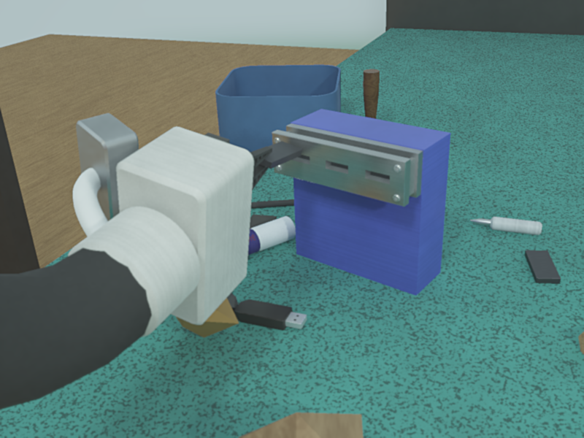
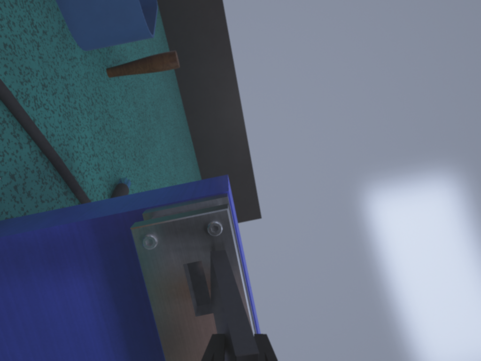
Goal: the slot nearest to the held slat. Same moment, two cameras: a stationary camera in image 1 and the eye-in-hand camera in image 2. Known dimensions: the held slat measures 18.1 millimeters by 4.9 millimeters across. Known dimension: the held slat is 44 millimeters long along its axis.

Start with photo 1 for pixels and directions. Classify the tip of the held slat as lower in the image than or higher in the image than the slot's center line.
higher
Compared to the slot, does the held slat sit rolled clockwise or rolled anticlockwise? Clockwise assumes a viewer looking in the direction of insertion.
clockwise
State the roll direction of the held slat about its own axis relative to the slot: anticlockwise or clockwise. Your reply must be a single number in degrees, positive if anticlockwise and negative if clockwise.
-11
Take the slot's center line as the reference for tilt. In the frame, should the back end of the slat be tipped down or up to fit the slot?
down
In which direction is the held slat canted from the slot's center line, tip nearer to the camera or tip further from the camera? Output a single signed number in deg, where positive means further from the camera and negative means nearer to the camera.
11
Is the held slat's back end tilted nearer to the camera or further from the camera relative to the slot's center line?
nearer
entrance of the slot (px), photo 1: (299, 158)
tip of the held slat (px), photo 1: (291, 148)
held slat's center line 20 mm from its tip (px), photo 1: (278, 153)
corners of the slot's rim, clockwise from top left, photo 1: (288, 151), (309, 156), (309, 164), (289, 159)
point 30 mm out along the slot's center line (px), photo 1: (273, 171)
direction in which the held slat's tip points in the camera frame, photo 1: [0.48, -0.29, 0.83]
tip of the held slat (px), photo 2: (217, 275)
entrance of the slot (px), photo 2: (198, 289)
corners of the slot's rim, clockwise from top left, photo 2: (183, 264), (201, 260), (213, 313), (195, 316)
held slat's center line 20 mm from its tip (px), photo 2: (227, 314)
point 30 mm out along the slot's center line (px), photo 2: (189, 345)
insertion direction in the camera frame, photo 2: [-0.04, -0.17, 0.98]
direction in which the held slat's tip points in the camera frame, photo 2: [-0.19, -0.29, 0.94]
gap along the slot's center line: 2 mm
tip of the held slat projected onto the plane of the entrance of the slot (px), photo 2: (218, 271)
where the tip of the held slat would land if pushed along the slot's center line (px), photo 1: (293, 147)
